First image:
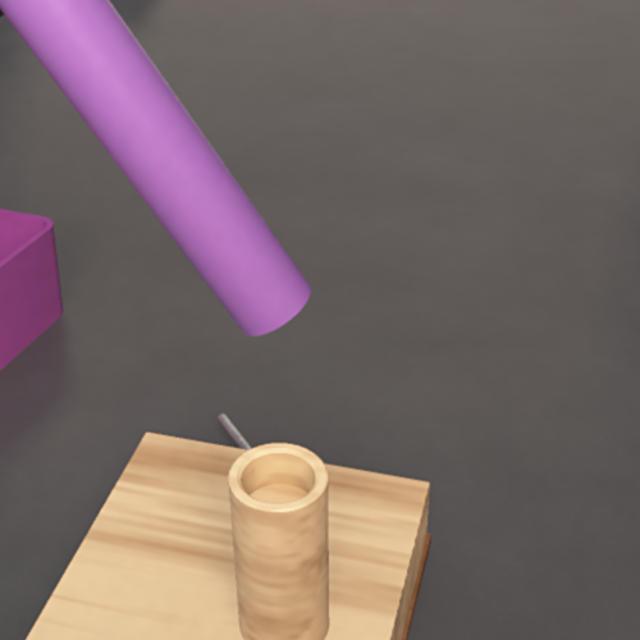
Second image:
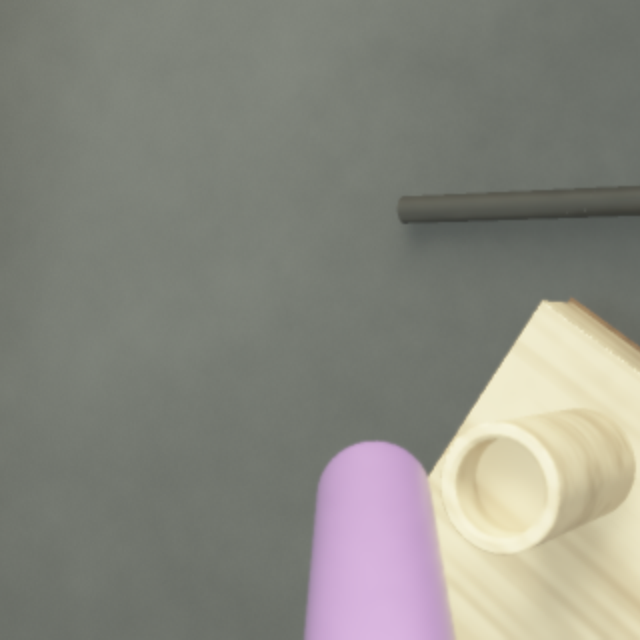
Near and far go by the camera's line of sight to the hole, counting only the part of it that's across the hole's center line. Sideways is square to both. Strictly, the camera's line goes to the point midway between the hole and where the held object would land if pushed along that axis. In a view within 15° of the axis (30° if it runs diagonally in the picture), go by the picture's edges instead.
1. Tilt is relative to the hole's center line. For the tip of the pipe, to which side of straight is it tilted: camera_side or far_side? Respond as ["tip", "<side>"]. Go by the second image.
["tip", "far_side"]

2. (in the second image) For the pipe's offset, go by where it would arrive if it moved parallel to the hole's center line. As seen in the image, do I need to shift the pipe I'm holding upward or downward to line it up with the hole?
downward

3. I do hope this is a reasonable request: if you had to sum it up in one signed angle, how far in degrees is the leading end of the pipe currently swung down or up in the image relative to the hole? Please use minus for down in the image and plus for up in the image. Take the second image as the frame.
+21°

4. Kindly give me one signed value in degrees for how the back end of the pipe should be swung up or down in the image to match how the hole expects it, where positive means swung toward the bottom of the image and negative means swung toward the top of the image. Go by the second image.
-21°

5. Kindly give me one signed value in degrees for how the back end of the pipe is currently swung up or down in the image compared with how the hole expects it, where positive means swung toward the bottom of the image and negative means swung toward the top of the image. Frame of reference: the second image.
+21°
